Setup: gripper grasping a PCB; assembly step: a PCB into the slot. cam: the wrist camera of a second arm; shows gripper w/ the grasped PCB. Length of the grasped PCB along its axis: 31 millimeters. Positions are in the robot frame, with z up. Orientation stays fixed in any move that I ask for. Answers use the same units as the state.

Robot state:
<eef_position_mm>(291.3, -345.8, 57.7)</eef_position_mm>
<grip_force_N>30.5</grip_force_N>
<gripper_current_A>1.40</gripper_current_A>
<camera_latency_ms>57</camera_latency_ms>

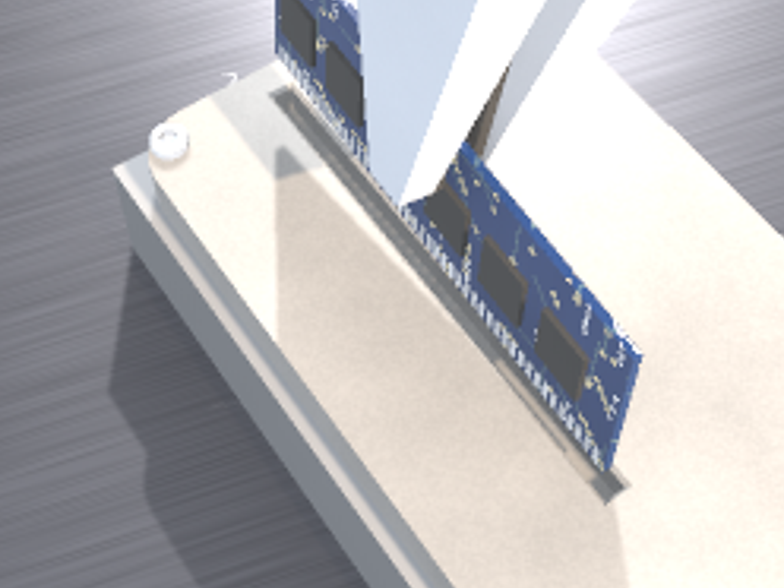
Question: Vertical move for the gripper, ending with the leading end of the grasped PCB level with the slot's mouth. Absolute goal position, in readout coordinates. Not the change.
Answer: (291.3, -345.8, 52.0)
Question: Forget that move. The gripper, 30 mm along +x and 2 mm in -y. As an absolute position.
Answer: (321.3, -347.8, 57.7)
